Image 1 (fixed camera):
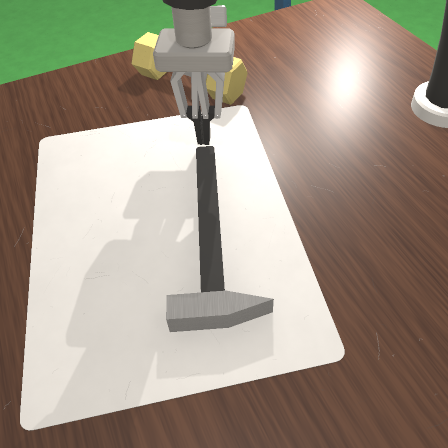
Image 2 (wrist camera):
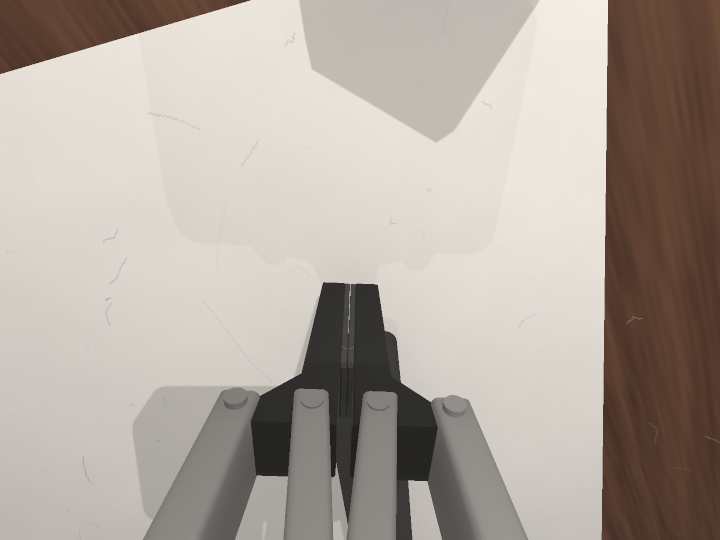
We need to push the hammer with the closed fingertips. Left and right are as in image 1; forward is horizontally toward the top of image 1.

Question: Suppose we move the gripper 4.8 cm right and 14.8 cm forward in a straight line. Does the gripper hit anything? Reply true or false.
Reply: true
